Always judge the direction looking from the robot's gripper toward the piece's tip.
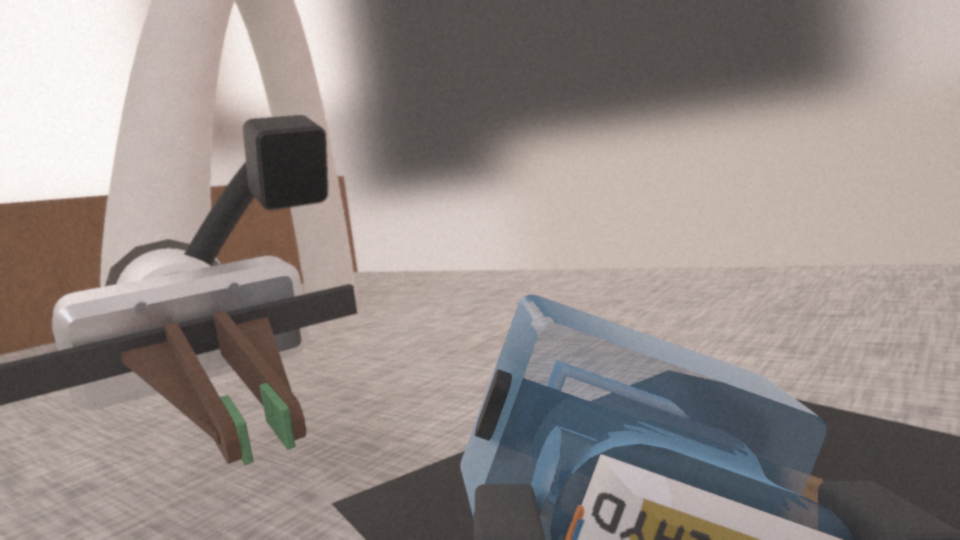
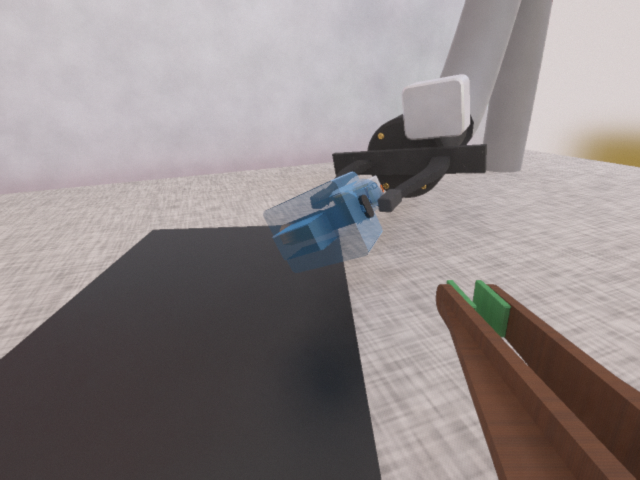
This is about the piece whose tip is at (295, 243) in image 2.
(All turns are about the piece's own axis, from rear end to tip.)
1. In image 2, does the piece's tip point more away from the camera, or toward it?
toward
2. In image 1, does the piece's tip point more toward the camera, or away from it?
away
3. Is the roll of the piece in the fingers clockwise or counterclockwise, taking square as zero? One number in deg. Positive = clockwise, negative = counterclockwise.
20.3
